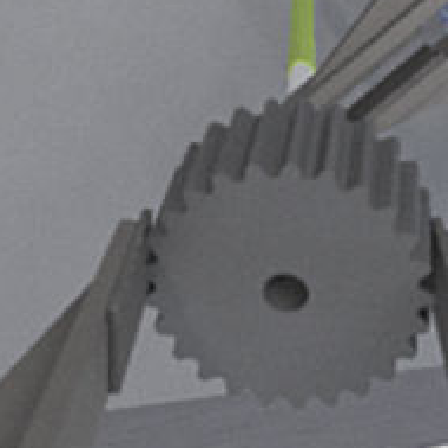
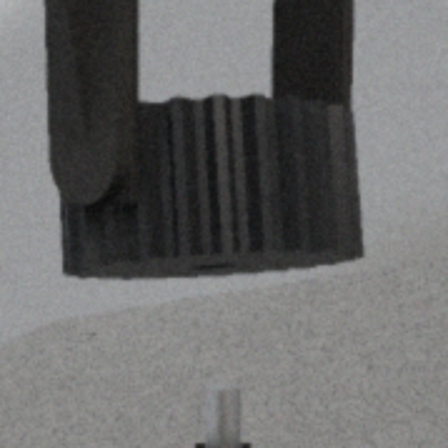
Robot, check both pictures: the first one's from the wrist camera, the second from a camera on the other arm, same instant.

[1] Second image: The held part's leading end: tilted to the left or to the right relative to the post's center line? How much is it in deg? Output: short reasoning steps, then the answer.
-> Leading end at (214,266)
10 mm back along its center line: (210,195)
If it were straight, that would be at (214,194)
The difference has a component of 4.2 px to the left
At about 7.2 px/mm, that's 4.2 / 7.2 = 0.6 mm
Its back end leans asin(0.6 / 10) = 3° that way, so its leading end points to the right
Final answer: 3 degrees right

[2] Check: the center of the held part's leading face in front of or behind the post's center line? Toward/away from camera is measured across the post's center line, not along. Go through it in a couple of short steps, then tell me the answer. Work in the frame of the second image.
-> The second image: leading end at (214,266), post at (222,386)
The first image: leading end at (299,216), post at (299,168)
Let g be the gap along the axis, d the offset away from the second image's camera, and s the offset to the right in the second image
s ≈ -1.1 mm
In the second image it looks 16.5 mm out along the axis: 0.98 g + 0.19 d = 16.5
In the first image it looks 0.2 mm across the axis (right is positive): -0.77 d - 0.64 s = 0.2
Solving: g = 16.7 mm, d = 0.7 mm
Final answer: behind

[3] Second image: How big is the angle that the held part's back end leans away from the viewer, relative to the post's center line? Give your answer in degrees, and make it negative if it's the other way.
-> 10
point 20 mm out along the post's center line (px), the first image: (298,217)
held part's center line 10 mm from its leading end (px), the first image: (293,253)
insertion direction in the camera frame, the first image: [0.01, -0.25, 0.97]
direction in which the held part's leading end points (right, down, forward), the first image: [0.10, -0.39, 0.92]
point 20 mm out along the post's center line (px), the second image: (222,243)
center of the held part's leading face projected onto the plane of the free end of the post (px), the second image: (214,385)
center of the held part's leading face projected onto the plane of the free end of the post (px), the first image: (300,176)
